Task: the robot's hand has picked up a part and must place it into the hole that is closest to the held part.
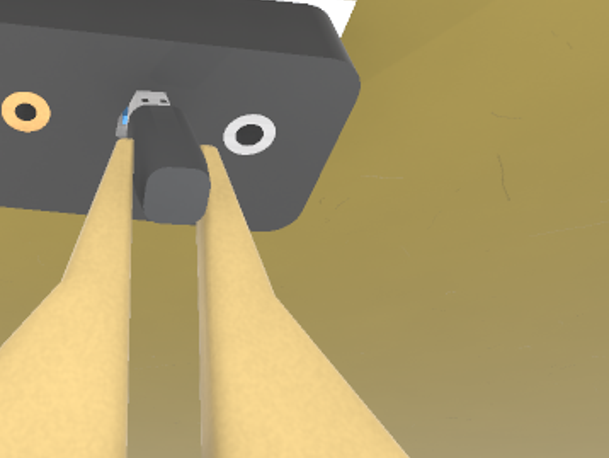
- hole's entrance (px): (138, 123)
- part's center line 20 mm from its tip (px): (161, 149)
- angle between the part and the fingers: 33°
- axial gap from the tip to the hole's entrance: 2.1 mm
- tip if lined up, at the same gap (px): (138, 129)
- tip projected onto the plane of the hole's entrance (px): (148, 102)
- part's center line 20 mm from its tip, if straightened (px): (152, 175)
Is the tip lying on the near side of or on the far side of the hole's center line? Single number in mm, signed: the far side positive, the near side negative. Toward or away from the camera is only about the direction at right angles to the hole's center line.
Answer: -5.1
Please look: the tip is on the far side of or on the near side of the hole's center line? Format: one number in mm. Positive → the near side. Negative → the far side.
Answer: 5.1
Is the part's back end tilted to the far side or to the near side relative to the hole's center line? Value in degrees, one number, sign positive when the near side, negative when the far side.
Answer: 15
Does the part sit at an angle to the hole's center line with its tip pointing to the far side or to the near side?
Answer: far side
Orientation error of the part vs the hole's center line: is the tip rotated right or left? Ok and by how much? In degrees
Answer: 5° left
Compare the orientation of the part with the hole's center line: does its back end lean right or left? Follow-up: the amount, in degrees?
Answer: 5° right
